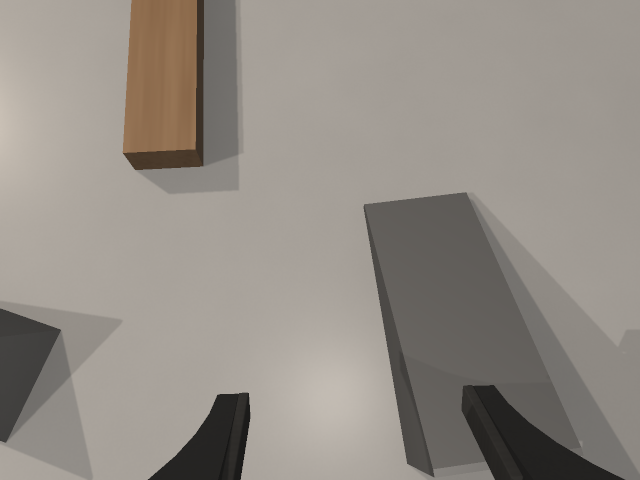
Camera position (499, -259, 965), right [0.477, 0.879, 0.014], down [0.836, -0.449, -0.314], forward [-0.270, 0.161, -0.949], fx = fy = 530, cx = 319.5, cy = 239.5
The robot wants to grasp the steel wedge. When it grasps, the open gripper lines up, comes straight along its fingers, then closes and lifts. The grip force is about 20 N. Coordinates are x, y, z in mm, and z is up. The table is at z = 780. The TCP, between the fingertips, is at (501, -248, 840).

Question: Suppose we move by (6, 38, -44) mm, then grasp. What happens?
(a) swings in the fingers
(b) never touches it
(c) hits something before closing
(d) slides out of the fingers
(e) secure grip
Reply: e

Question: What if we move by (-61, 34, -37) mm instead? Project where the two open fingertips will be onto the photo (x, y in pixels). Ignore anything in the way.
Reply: (273, 187) and (416, 184)

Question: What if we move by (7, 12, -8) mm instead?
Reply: (310, 406) and (508, 399)

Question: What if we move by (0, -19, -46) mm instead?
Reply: (210, 438) and (369, 432)
